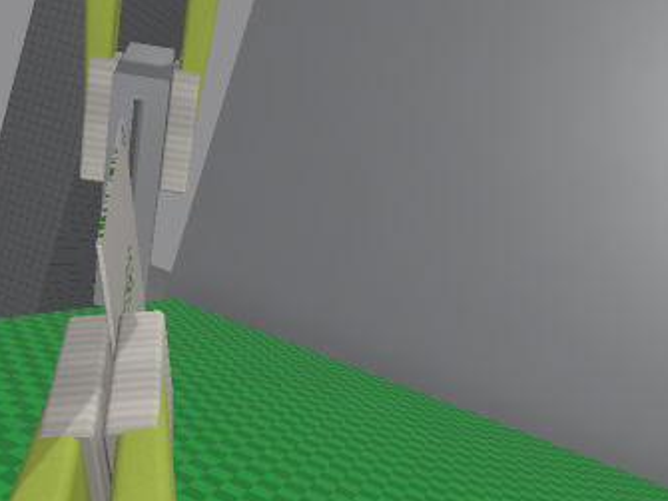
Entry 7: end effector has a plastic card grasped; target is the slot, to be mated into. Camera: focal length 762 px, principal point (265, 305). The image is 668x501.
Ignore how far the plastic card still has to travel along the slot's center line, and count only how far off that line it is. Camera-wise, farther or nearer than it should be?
Farther

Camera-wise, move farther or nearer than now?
Nearer

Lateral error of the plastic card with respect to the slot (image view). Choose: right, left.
Right

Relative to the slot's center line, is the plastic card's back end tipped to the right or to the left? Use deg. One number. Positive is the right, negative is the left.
2.5

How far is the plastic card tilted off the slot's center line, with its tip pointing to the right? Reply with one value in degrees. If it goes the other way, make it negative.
-2.5

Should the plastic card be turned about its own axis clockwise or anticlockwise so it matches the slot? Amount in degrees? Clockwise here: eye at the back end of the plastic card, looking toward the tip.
11.6° clockwise

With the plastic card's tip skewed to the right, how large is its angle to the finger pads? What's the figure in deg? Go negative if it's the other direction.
-1.6

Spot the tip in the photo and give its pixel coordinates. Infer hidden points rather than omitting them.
(132, 215)

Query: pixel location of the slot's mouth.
(129, 199)

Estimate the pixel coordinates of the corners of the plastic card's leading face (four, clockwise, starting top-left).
(120, 123), (123, 123), (144, 298), (141, 298)

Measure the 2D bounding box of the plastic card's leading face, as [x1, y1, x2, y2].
[120, 123, 144, 298]

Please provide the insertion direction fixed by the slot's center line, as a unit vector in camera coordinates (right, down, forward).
[-0.08, -0.45, 0.89]

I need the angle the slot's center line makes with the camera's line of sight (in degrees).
19.5

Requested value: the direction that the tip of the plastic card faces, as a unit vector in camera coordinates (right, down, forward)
[-0.12, -0.46, 0.88]

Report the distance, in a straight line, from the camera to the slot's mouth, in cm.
21.9 cm

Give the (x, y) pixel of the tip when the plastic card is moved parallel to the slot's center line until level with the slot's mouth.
(134, 209)

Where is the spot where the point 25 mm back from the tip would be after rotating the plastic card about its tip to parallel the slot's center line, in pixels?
(125, 250)
